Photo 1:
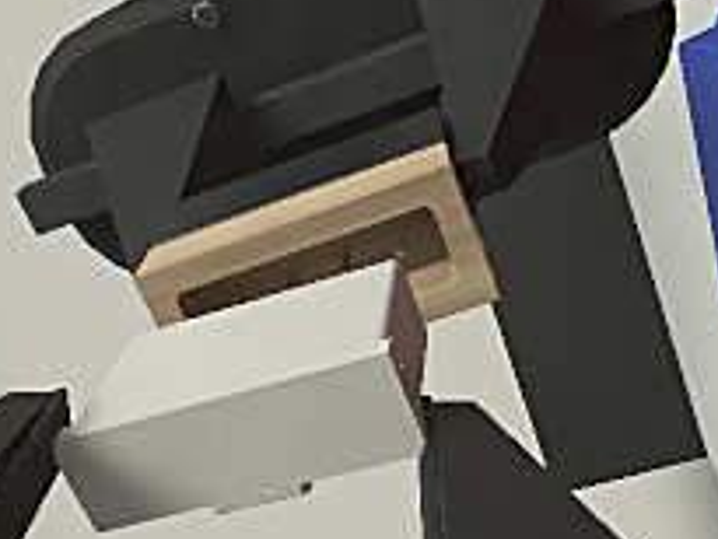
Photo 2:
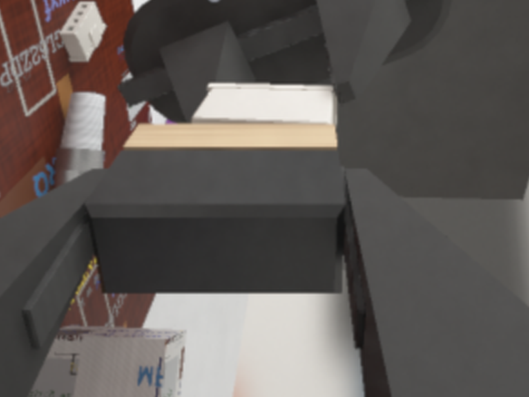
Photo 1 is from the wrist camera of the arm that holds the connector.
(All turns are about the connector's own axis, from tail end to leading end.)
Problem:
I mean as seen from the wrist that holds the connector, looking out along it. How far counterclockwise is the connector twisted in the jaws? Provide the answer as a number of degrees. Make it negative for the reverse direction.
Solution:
21

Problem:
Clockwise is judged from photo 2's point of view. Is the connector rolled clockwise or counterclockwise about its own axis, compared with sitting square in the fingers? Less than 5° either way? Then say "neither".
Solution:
Clockwise

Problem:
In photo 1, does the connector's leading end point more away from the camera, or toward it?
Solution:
Away

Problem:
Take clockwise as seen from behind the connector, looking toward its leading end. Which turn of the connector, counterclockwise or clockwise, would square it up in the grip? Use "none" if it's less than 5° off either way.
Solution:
Clockwise

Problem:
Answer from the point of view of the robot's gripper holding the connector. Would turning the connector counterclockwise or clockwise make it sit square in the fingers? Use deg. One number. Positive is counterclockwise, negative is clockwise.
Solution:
-21
